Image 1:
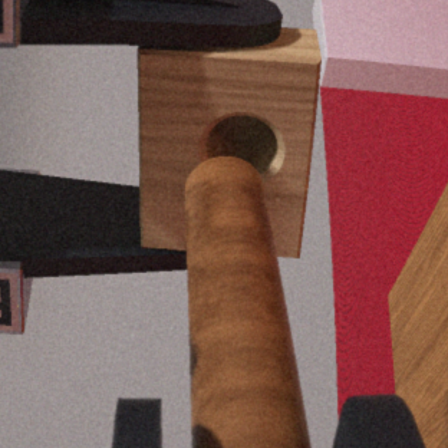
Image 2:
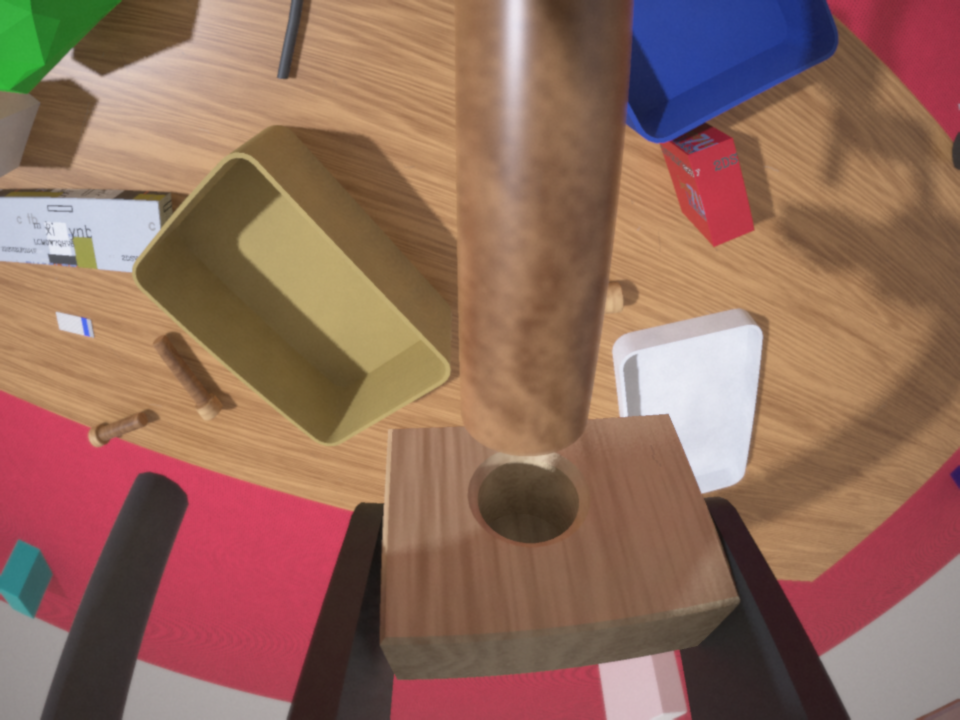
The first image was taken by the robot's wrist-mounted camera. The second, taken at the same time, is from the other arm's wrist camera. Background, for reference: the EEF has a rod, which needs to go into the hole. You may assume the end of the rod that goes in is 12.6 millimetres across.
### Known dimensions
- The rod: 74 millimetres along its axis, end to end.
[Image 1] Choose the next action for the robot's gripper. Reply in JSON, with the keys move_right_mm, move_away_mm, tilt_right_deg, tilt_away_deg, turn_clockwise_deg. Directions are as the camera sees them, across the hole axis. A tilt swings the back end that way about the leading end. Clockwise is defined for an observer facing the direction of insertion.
{"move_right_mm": 2.5, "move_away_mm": 2.2, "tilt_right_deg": -7, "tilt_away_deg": 0, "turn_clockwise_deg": 0}
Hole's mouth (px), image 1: (241, 151)
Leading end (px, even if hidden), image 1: (223, 187)
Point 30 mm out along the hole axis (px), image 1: (234, 247)
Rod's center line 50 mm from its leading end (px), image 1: (248, 426)
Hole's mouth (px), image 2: (529, 493)
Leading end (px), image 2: (523, 419)
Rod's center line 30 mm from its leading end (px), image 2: (541, 106)
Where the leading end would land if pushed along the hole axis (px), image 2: (514, 510)
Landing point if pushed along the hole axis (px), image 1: (228, 139)

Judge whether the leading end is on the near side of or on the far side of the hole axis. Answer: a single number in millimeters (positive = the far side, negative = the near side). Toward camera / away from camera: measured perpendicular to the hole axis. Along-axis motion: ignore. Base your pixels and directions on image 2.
-3

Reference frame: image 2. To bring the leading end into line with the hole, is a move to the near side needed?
No

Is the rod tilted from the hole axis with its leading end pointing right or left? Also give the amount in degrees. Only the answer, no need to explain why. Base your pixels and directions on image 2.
Right, 1°
